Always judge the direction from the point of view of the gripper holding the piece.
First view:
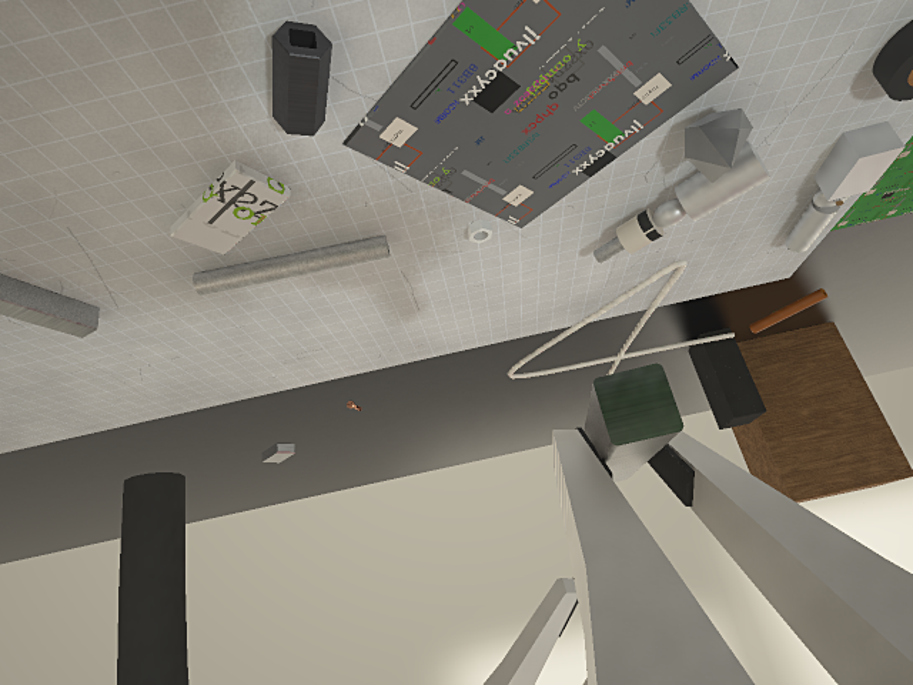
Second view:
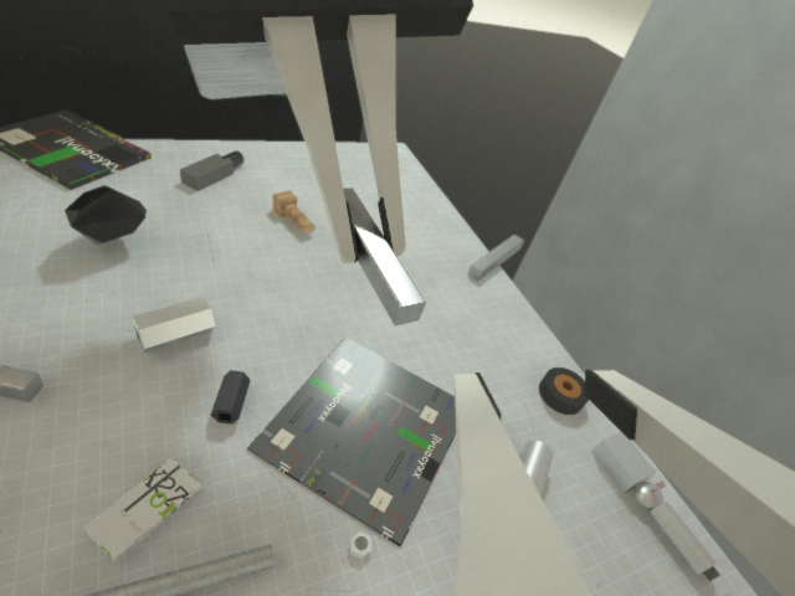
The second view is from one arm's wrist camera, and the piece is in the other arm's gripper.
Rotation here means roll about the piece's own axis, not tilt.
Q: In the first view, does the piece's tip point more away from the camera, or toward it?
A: Away
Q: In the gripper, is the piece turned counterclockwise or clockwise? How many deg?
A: 10 degrees counterclockwise
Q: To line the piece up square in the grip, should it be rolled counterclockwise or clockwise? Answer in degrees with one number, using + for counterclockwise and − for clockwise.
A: -10
